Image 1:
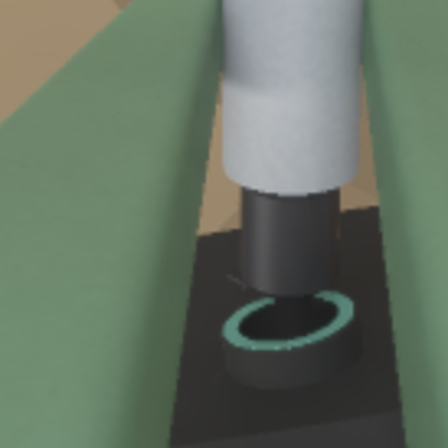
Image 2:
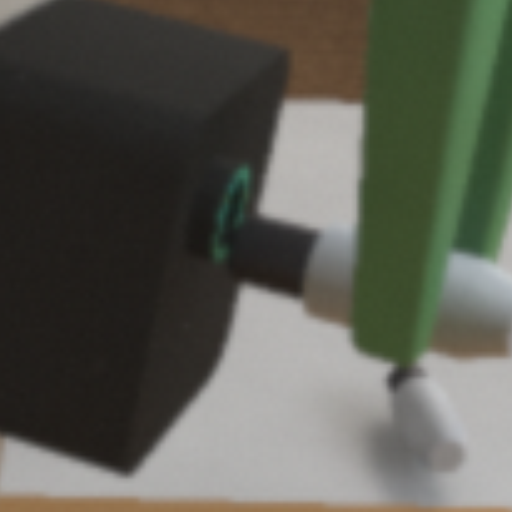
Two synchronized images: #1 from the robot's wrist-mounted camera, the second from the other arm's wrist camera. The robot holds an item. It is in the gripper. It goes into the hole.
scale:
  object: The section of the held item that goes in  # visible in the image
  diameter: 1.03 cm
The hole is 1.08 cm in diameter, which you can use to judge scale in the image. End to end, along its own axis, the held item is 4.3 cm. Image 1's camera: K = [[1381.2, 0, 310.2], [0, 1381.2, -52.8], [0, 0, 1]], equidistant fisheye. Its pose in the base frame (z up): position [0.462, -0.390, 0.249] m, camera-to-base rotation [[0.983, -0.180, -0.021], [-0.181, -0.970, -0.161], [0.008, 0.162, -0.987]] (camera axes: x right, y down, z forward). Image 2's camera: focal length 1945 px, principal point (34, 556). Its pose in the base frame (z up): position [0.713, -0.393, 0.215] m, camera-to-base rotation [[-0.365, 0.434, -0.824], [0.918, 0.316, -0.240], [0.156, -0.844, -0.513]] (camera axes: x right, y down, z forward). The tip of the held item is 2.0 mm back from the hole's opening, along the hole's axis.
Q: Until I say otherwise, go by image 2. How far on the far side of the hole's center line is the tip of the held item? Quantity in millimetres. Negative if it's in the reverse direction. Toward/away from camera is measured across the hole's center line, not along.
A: 1
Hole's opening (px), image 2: (231, 214)
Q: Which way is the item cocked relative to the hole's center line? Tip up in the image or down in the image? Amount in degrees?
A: Down, 1°
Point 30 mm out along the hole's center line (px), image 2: (432, 272)
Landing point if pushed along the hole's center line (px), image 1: (292, 302)
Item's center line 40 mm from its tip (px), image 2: (498, 317)
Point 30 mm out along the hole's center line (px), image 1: (231, 44)
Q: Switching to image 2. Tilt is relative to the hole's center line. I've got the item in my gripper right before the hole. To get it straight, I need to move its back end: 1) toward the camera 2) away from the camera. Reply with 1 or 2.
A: 2
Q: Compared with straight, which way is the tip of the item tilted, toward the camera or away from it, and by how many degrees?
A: Away from the camera, 13°
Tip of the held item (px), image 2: (237, 246)
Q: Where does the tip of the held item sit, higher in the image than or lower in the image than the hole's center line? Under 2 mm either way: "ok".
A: Lower
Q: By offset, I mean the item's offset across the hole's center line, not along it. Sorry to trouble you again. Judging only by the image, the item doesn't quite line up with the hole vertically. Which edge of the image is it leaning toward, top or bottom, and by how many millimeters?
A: Bottom, 4 mm
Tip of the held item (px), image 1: (289, 285)
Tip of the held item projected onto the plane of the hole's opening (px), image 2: (224, 242)
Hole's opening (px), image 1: (288, 319)
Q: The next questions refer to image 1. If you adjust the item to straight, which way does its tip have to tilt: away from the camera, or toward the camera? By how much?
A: Toward the camera, 6 degrees
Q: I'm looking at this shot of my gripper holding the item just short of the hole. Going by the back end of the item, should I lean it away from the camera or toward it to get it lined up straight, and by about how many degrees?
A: Away from the camera, 6°
